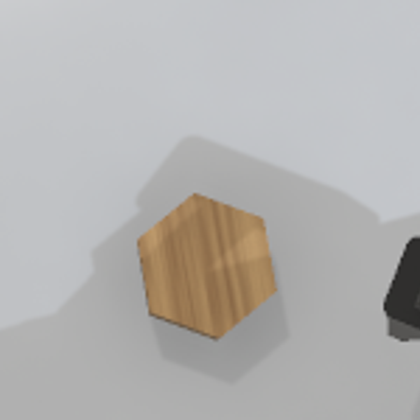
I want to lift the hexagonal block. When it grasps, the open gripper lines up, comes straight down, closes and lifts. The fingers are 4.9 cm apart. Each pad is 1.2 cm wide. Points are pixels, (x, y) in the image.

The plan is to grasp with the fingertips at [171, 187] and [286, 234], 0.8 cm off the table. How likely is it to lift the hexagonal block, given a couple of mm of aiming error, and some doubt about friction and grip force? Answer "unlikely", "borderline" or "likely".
borderline
